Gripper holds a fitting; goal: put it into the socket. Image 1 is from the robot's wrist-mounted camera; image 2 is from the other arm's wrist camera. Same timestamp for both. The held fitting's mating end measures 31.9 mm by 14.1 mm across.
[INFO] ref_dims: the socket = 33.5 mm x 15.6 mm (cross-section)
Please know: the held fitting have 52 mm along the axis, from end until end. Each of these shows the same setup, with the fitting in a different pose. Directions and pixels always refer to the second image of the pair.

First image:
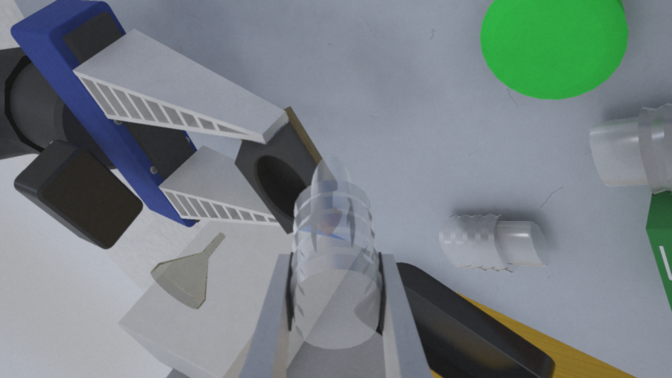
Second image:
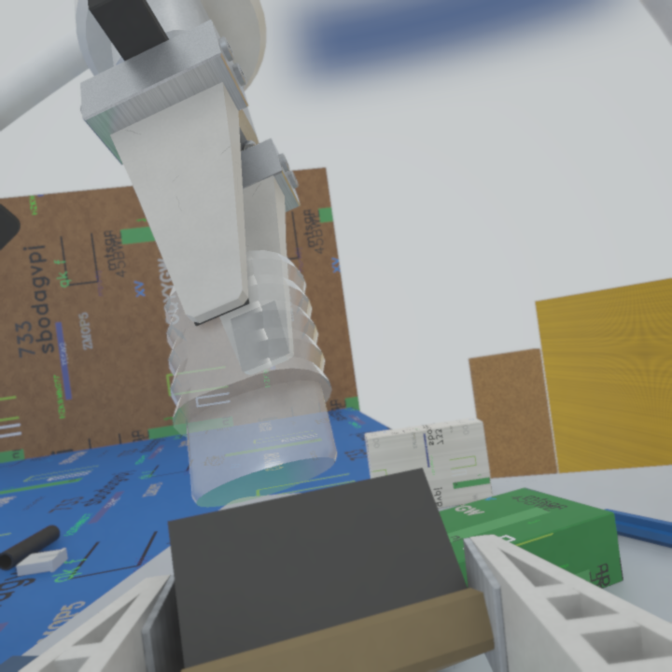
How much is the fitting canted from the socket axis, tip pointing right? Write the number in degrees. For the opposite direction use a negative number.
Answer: -3.0
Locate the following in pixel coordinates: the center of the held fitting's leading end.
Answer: (265, 482)
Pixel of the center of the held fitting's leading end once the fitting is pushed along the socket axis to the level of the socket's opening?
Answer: (280, 552)
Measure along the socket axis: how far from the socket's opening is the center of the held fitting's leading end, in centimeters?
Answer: 1.4 cm

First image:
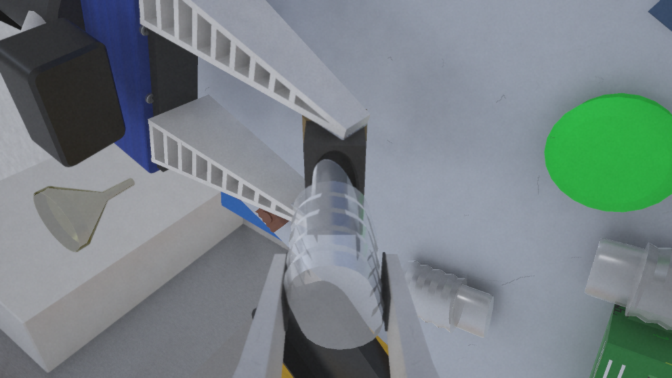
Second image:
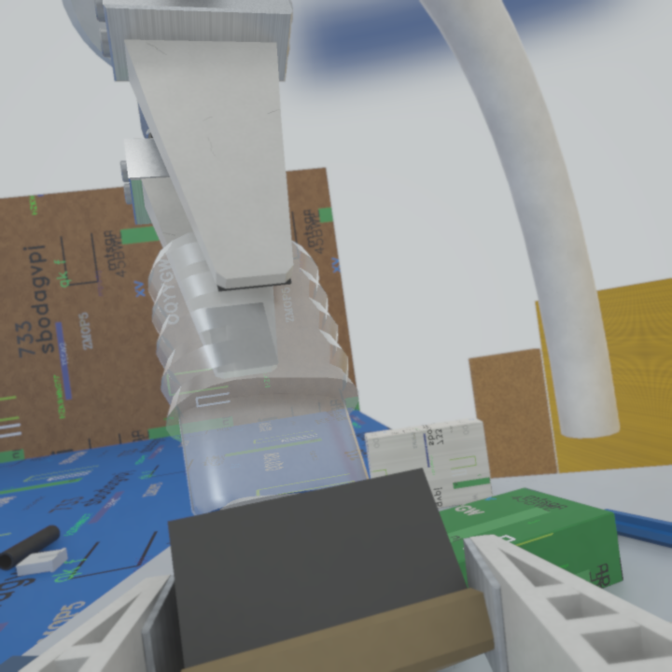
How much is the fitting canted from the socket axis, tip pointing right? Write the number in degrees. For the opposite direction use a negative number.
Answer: 0.0
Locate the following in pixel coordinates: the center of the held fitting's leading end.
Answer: (289, 507)
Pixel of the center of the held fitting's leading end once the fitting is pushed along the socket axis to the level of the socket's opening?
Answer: (292, 517)
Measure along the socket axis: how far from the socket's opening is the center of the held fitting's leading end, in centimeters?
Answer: 0.2 cm

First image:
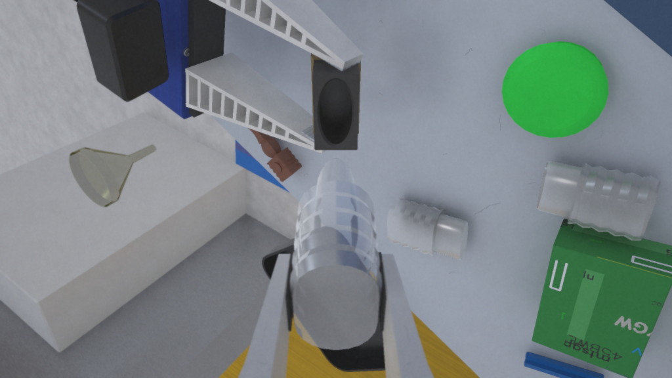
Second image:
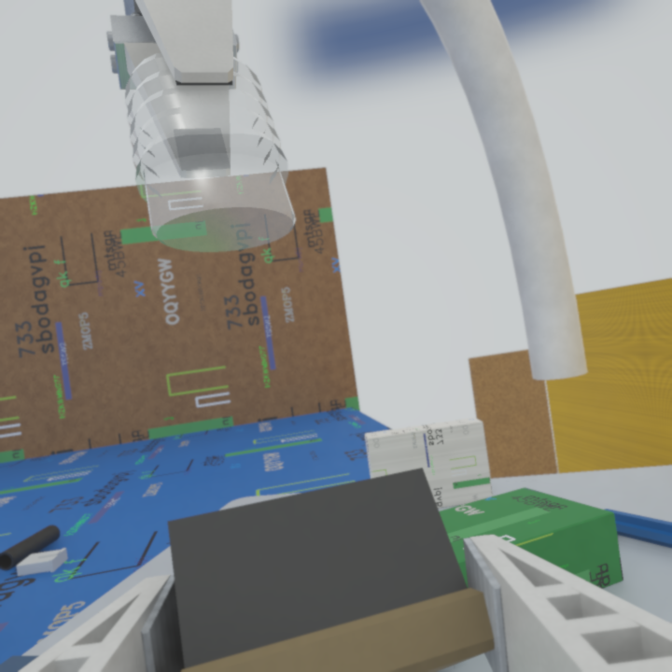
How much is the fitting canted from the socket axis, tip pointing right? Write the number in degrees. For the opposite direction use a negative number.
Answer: 0.0
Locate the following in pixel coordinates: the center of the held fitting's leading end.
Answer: (227, 230)
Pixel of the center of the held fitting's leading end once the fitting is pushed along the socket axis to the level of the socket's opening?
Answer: (295, 516)
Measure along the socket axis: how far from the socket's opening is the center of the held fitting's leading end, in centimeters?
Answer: 6.5 cm

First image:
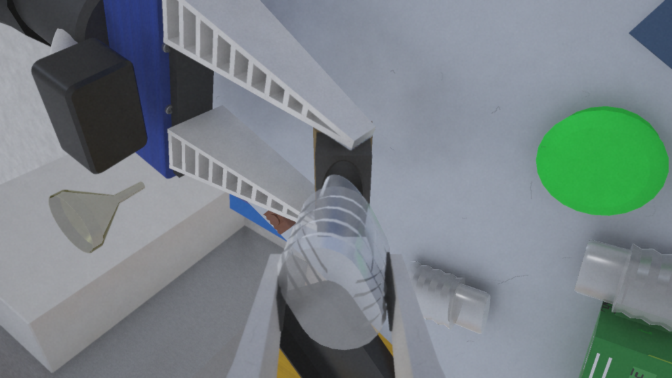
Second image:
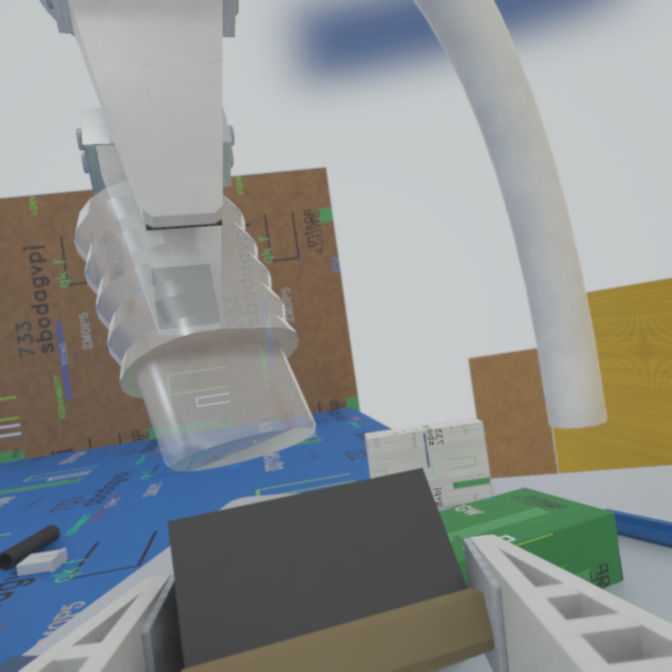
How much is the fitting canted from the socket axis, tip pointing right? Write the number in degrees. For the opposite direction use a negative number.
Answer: 9.1
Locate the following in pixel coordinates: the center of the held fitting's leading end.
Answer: (249, 448)
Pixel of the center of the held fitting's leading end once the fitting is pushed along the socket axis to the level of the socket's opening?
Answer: (266, 527)
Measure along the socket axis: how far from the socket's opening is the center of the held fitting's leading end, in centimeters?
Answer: 1.4 cm
